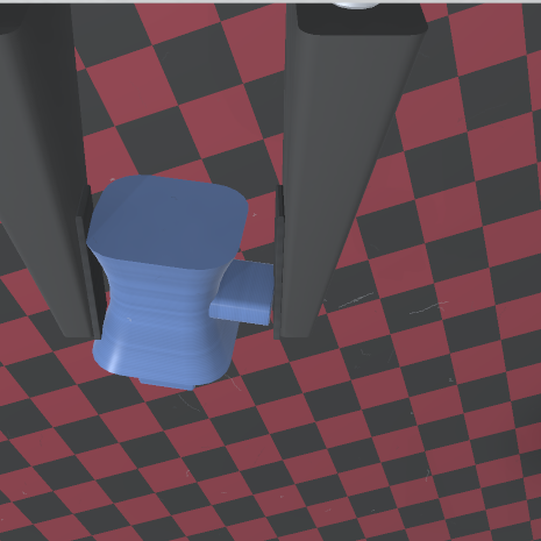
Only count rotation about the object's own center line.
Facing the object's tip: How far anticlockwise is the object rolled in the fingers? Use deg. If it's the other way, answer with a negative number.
8
